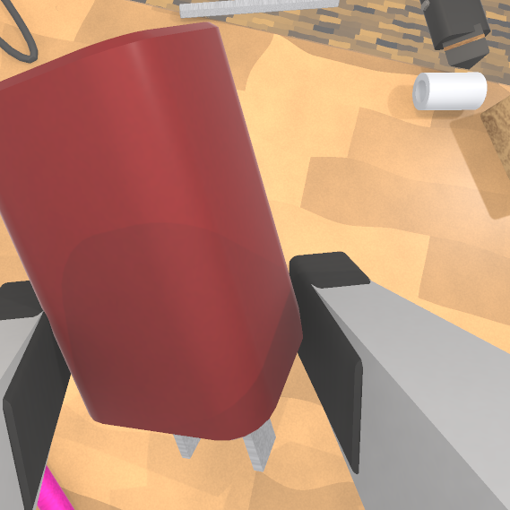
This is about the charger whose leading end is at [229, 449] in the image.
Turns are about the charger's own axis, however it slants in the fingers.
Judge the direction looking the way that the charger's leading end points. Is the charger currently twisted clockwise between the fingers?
Yes
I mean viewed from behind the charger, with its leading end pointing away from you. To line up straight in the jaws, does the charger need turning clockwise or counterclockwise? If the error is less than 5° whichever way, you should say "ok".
Counterclockwise
